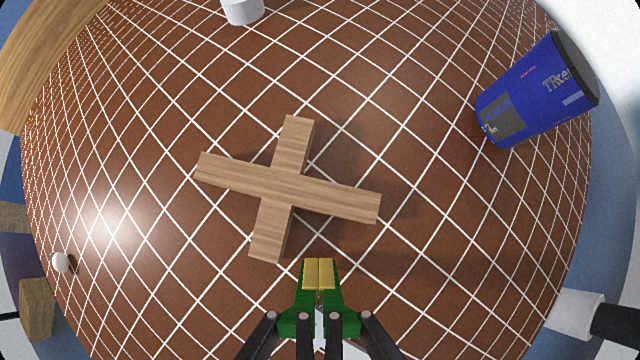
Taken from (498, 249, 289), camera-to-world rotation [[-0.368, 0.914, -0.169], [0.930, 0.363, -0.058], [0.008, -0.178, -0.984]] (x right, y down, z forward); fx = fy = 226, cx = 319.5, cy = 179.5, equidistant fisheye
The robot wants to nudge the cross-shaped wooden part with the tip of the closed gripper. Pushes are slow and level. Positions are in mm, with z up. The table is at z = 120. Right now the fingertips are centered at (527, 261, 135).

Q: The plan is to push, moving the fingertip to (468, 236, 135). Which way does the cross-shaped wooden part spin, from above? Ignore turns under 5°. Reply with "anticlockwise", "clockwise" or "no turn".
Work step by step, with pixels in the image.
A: The push goes from (318, 266) to (317, 173).
In the image, it goes mostly up.
The center of mass is at (283, 188).
The push's line passes right of the center of mass.
Pushing up, right of the center of mass, turns it counterclockwise.
Answer: anticlockwise
